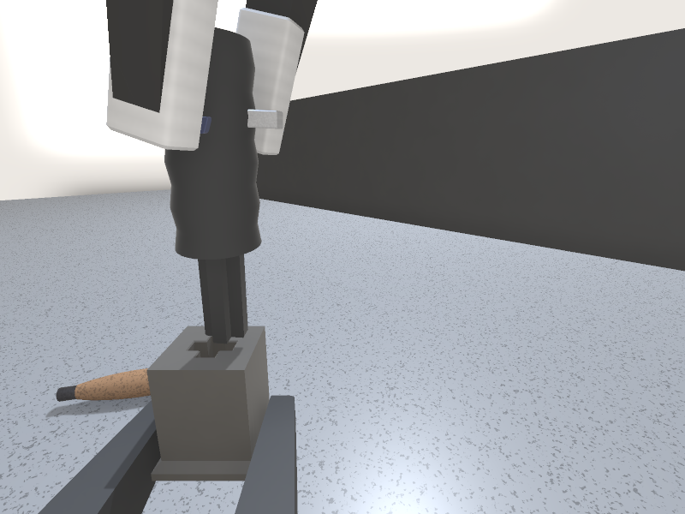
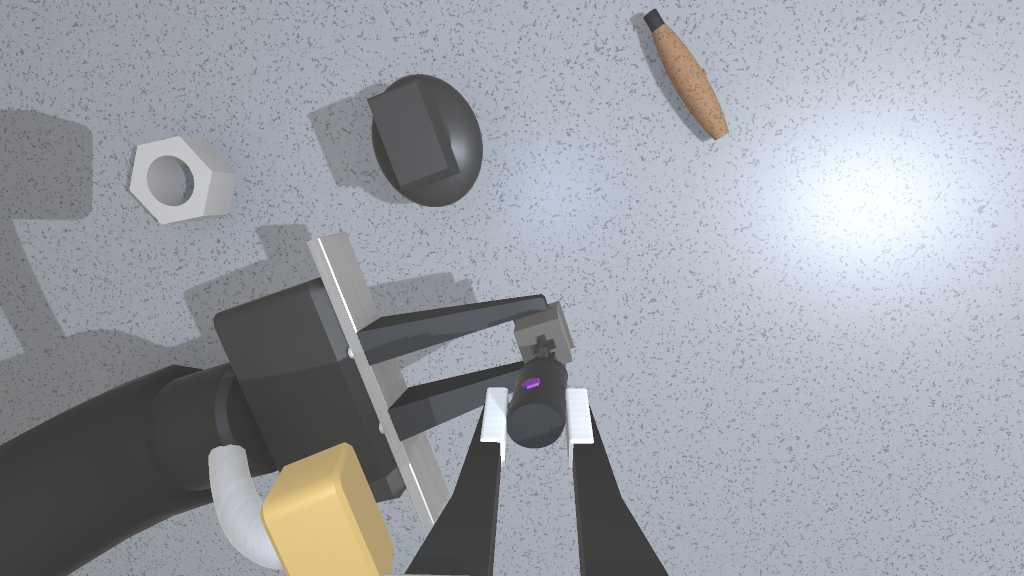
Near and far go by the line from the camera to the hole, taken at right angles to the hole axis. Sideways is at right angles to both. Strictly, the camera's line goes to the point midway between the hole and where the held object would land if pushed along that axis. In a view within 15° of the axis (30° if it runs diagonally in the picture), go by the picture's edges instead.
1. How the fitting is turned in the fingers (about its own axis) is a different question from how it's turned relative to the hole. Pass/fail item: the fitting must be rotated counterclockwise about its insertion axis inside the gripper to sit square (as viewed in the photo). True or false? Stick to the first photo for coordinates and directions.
False
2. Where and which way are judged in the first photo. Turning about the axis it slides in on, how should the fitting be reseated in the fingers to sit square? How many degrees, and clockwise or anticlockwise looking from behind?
16 degrees clockwise
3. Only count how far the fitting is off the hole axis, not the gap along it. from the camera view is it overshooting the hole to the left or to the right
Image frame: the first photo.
to the right
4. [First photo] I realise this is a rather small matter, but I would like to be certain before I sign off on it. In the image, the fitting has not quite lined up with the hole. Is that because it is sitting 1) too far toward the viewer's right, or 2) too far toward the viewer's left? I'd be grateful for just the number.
1
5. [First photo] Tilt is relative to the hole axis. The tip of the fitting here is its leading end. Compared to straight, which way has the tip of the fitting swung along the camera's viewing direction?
Away from the camera
